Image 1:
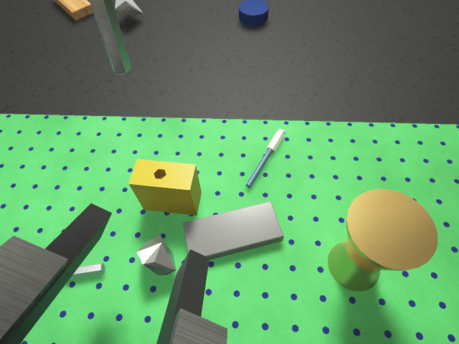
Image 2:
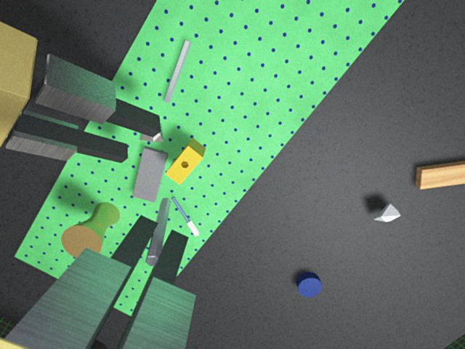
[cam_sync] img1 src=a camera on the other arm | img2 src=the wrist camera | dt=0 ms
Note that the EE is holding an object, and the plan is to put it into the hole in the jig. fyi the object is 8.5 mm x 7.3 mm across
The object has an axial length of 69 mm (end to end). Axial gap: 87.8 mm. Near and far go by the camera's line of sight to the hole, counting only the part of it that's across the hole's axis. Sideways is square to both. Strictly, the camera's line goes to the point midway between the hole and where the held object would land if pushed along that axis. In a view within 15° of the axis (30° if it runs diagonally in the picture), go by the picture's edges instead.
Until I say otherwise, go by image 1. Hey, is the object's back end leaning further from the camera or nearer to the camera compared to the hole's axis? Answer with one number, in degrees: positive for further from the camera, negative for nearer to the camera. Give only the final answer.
6.2
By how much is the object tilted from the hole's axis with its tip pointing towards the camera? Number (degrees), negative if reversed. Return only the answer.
6.2
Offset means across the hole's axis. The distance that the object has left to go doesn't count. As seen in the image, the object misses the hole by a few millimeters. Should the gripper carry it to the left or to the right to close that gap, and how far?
To the left, 2 mm
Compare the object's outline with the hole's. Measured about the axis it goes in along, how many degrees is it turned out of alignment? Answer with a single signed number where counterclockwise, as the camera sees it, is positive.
+12.5 degrees
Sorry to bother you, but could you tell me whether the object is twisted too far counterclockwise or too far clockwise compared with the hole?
Counterclockwise
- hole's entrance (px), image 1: (160, 174)
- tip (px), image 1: (122, 70)
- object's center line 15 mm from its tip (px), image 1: (112, 38)
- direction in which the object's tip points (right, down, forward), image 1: [0.02, 0.64, 0.77]
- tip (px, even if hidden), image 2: (166, 201)
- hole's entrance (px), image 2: (184, 164)
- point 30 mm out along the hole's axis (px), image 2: (180, 174)
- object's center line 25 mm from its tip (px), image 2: (162, 219)
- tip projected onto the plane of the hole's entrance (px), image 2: (183, 166)
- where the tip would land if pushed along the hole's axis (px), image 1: (162, 174)
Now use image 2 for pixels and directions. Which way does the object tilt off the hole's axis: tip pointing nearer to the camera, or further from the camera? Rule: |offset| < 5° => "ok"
ok
